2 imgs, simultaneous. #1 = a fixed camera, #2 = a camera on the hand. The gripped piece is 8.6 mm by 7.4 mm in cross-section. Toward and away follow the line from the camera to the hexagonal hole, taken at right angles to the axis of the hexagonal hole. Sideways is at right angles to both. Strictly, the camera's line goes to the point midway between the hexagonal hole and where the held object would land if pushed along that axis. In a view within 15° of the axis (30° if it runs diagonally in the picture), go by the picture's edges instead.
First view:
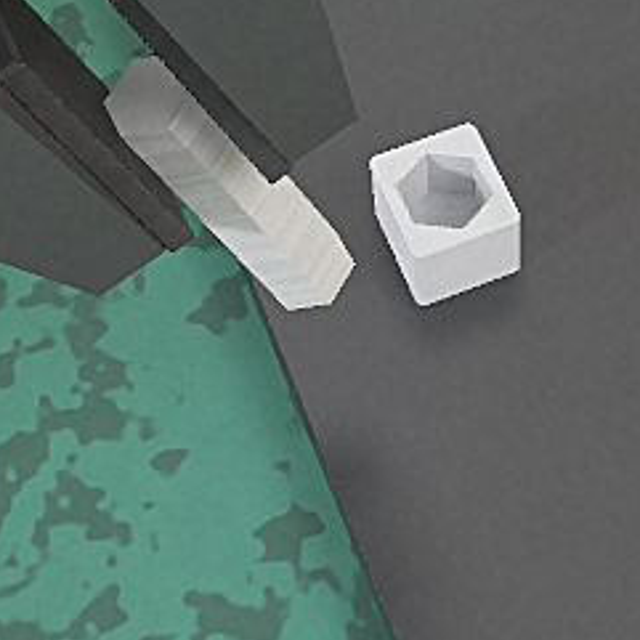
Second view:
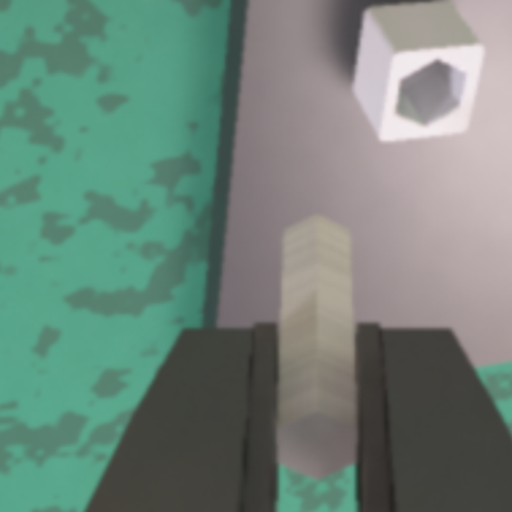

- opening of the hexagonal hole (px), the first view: (444, 189)
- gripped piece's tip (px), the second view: (316, 245)
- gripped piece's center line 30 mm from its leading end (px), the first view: (158, 102)
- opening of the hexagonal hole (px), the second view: (431, 93)
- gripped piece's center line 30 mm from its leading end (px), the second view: (316, 434)
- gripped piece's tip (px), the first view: (312, 270)
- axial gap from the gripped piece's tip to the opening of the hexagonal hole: 12 mm
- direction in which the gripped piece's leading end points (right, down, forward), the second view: [0.00, -0.46, 0.89]
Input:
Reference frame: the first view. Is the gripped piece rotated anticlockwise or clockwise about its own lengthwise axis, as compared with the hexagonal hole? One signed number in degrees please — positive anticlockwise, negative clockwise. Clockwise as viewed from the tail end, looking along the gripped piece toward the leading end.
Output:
5
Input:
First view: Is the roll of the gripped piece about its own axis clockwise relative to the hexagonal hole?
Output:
no
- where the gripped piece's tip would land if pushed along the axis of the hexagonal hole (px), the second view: (286, 179)
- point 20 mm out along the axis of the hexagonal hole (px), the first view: (437, 74)
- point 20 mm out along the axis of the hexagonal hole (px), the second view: (500, 202)
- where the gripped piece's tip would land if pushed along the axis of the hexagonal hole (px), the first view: (322, 332)
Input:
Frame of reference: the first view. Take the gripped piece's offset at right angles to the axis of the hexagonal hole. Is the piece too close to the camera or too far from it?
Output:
Too close
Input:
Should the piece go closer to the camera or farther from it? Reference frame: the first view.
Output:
Farther
